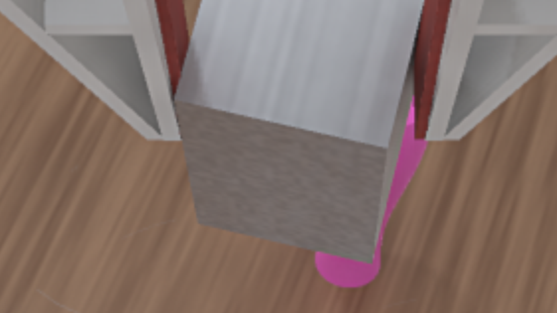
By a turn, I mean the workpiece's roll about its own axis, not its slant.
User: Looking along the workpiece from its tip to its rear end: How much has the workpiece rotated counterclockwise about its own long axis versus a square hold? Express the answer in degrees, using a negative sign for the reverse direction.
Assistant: 14
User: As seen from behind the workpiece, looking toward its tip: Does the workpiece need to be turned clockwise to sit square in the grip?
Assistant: no
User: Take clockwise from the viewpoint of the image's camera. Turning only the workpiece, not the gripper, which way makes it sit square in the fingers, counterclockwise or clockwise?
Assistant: counterclockwise
